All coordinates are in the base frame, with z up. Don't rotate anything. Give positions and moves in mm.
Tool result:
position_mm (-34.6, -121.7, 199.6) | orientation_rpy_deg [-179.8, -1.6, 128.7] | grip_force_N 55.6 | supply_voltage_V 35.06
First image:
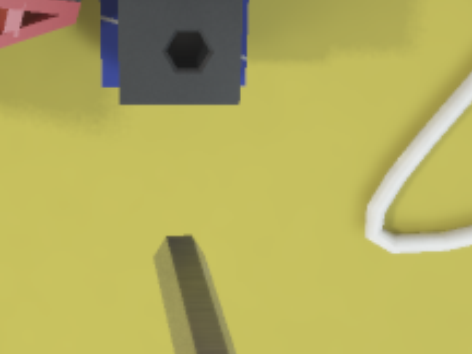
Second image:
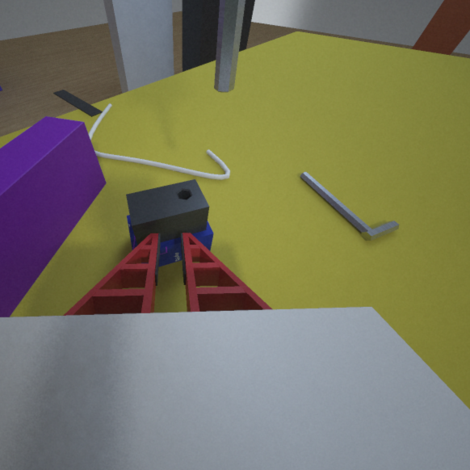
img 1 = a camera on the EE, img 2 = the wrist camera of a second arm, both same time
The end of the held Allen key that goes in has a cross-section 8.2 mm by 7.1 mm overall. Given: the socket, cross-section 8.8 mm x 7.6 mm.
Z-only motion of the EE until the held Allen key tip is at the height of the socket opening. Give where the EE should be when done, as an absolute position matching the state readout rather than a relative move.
(-34.6, -121.7, 136.0)
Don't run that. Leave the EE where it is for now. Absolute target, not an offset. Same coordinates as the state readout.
(-34.6, -121.7, 199.6)
